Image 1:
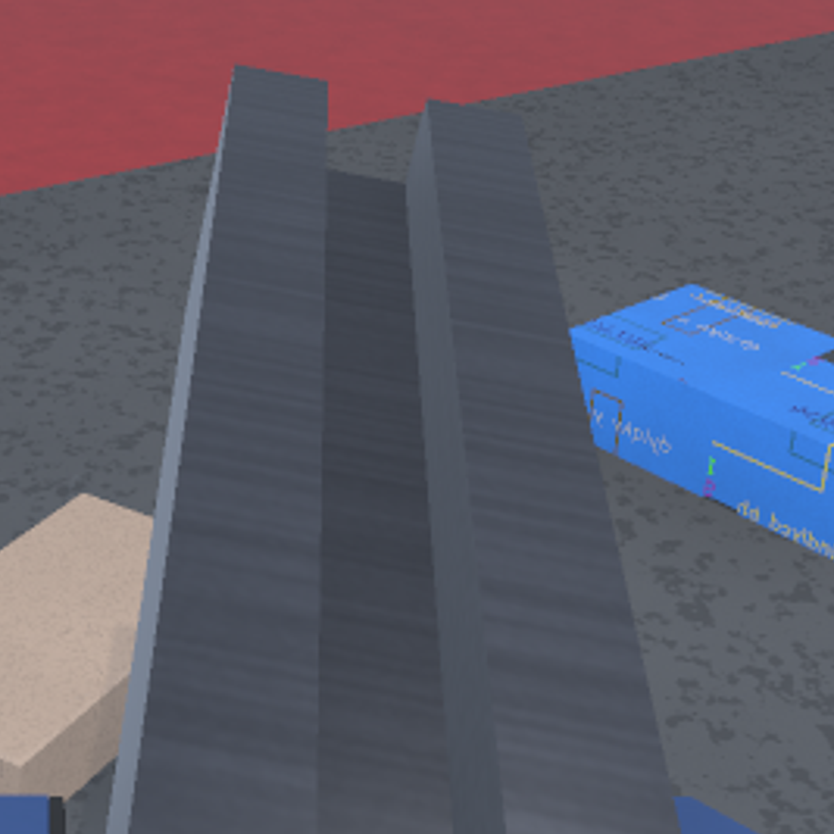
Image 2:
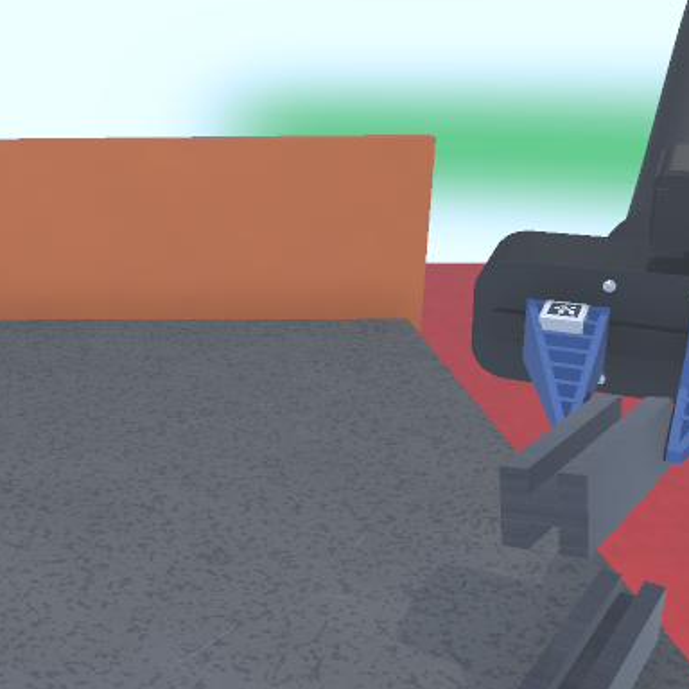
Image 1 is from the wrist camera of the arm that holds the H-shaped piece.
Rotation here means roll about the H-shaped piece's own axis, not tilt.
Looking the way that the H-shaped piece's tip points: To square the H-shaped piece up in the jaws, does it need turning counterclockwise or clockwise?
Counterclockwise

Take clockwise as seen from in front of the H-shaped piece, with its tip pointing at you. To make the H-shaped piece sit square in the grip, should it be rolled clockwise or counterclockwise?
Clockwise

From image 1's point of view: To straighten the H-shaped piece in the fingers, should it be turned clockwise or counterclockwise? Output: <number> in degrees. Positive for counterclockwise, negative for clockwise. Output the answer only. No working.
7.5

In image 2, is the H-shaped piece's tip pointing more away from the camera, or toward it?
Toward

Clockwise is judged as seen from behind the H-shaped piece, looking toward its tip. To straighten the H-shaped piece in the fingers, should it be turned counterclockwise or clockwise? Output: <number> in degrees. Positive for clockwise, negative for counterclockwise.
-7.5
